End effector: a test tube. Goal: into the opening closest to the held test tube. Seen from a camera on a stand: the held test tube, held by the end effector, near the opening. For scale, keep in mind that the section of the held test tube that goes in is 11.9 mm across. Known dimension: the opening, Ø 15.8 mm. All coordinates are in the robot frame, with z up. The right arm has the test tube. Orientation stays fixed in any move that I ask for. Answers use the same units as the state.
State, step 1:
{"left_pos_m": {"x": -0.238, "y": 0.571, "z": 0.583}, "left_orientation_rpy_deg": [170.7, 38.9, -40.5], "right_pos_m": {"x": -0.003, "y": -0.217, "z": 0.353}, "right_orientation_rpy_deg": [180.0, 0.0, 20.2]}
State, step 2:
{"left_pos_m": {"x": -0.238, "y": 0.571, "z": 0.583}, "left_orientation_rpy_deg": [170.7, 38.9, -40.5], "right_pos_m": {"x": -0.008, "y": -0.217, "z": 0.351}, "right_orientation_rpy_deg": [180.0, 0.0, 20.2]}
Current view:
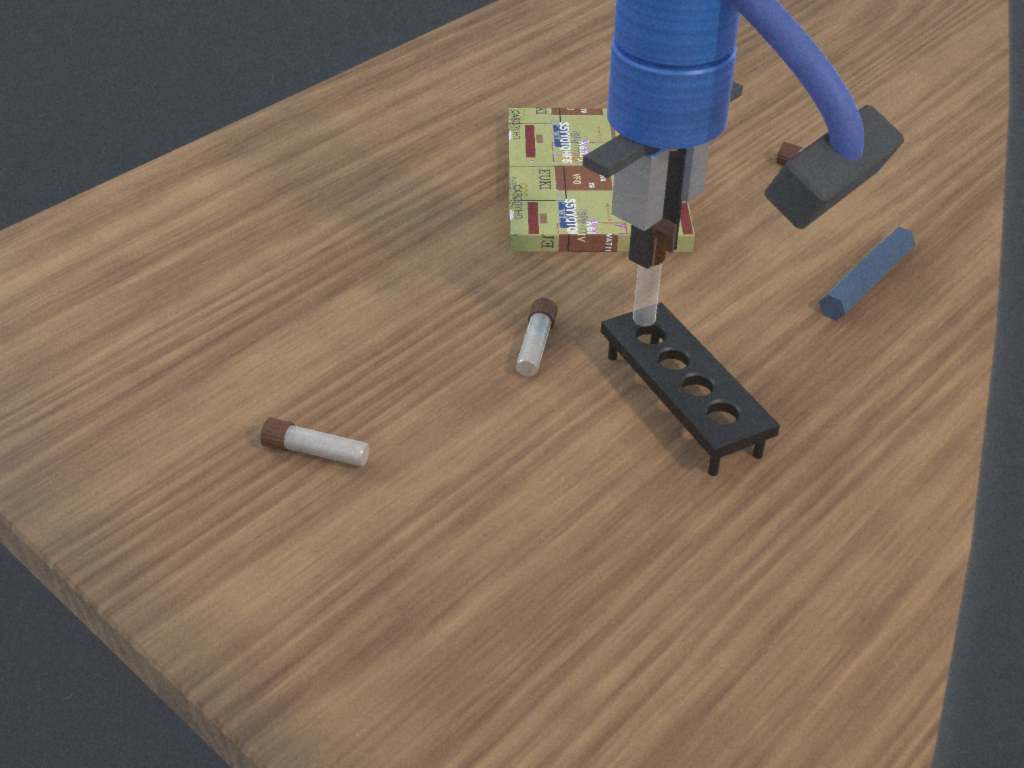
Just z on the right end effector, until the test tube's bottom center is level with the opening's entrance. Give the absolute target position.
{"x": -0.008, "y": -0.217, "z": 0.345}
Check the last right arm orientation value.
[180.0, 0.0, 20.2]
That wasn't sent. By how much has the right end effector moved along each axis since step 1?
{"x": -0.005, "y": 0.000, "z": -0.002}
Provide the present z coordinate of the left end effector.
0.583
